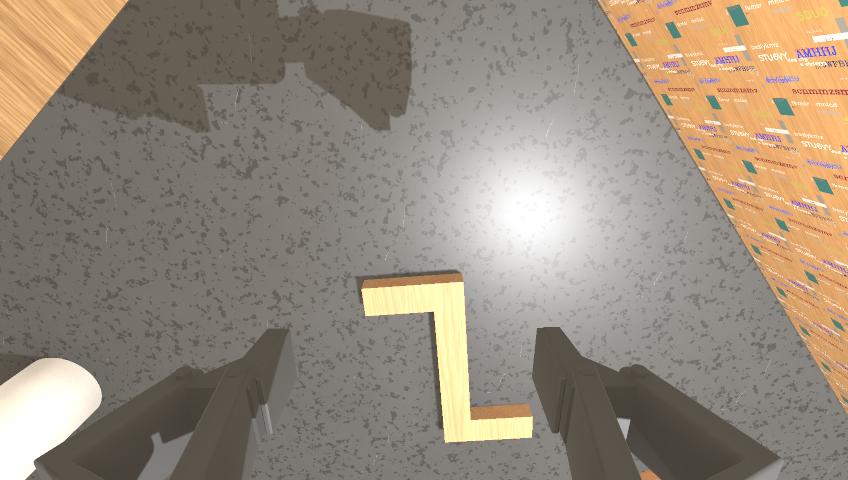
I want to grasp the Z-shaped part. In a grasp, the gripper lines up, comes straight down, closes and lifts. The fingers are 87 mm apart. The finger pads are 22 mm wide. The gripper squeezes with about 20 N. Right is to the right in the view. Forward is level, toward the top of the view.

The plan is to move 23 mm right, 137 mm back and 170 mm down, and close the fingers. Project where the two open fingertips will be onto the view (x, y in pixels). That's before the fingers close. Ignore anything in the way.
[398, 363] and [497, 363]

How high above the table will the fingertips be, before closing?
9 mm

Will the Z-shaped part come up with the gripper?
Yes.

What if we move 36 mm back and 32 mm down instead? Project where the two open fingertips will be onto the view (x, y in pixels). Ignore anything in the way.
[323, 375] and [509, 374]

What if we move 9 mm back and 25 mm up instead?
[272, 427] and [551, 426]
